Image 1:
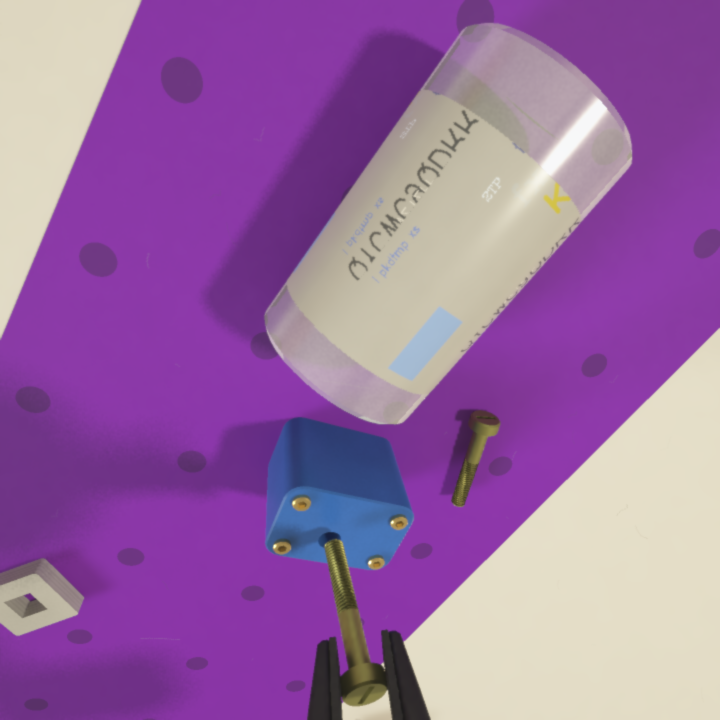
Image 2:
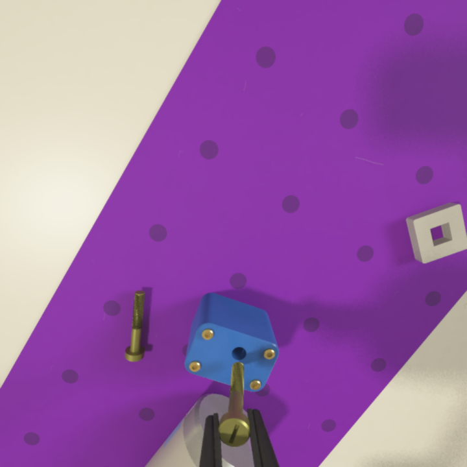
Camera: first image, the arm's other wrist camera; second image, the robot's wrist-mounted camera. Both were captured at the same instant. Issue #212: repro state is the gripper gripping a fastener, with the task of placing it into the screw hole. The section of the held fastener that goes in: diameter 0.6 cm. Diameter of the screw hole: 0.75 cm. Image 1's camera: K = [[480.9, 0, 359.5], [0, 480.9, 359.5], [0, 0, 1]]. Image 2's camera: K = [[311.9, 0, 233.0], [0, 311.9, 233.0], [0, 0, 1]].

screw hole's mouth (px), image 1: [329, 540]
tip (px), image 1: [333, 545]
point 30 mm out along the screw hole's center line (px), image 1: [339, 628]
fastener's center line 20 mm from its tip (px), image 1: [346, 606]
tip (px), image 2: [238, 367]
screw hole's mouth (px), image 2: [239, 353]
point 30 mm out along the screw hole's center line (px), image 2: [243, 397]
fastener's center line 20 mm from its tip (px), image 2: [236, 393]
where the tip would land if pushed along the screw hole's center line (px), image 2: [237, 360]
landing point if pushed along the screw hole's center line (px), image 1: [332, 531]
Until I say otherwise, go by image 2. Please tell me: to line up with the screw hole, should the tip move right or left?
right
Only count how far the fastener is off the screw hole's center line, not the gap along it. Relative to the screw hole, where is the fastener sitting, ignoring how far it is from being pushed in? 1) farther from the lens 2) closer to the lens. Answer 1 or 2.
1
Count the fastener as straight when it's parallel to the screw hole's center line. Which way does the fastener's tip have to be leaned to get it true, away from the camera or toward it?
Toward
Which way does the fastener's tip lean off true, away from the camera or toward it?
Away
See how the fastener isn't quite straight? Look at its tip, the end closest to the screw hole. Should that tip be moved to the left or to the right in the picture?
Left
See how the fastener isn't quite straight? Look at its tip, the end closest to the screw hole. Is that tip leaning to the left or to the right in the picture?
Right
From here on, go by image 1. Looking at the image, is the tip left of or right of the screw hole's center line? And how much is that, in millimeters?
1.0 mm right
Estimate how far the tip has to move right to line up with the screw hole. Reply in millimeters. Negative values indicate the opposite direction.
-1.0
